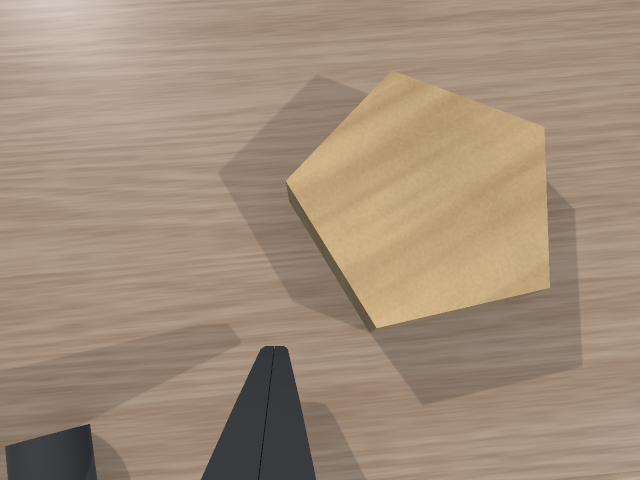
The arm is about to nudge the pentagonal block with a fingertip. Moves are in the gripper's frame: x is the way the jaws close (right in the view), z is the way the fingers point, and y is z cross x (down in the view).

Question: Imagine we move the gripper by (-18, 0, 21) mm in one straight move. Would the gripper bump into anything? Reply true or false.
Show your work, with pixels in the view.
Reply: Path of the gripper's tip: (275, 352) to (212, 294)
Height above the table: 10 mm to -5 mm
After 16 mm, a finger hits the table at (236, 322).
Answer: true
